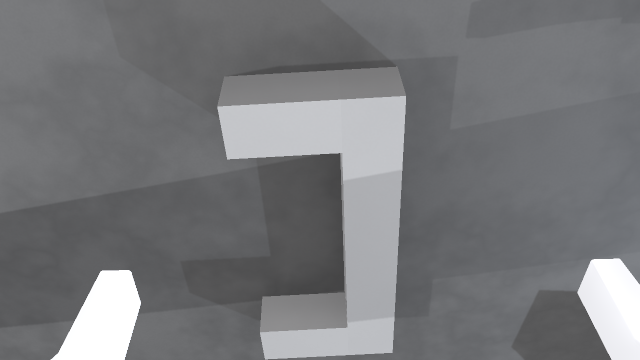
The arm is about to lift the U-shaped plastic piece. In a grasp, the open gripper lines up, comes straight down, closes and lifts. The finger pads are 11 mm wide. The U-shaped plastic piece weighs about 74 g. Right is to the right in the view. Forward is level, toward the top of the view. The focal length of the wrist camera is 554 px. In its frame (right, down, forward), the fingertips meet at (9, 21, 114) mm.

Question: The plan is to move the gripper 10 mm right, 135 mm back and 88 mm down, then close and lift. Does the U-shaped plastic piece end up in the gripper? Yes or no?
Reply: No

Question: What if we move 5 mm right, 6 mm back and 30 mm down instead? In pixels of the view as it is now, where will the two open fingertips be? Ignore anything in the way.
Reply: (189, 213) and (550, 205)

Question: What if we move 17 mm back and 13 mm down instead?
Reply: (163, 292) and (542, 283)

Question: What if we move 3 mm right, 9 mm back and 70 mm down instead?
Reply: (204, 136) and (496, 130)

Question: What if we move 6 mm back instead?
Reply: (142, 307) and (575, 296)

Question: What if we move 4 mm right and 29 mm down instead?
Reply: (181, 195) and (553, 187)
